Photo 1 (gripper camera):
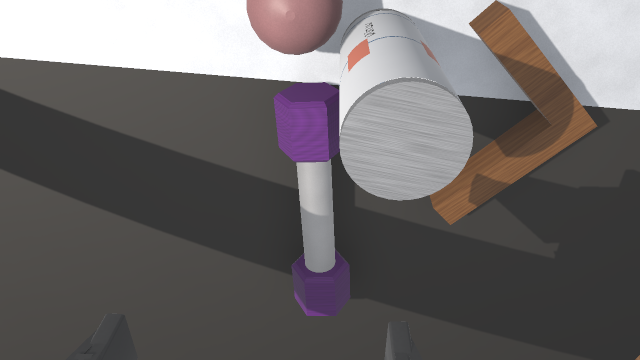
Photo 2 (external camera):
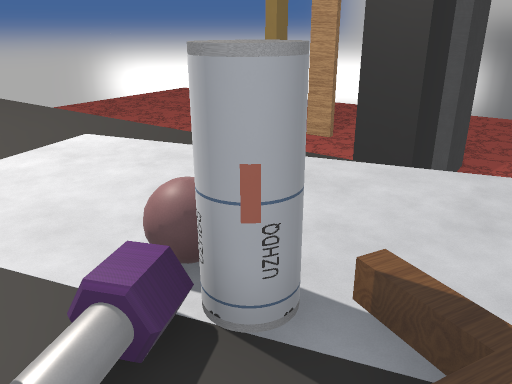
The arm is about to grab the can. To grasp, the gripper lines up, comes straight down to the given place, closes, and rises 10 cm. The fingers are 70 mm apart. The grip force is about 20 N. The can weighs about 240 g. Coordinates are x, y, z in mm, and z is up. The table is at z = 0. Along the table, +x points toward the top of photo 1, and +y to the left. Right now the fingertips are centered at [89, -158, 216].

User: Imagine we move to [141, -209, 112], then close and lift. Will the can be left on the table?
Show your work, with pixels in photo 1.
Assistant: Open fingertips: [325, 46] and [499, 48]
Their height above the table: 112 mm
Way in: clear.
The fingers overlap it by 22 mm from their tips.
They only catch its edge, so the first finger pushes it aside.
Answer: Yes.

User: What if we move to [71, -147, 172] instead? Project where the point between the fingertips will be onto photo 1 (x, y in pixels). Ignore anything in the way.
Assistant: [249, 275]

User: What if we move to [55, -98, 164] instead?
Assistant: [138, 289]
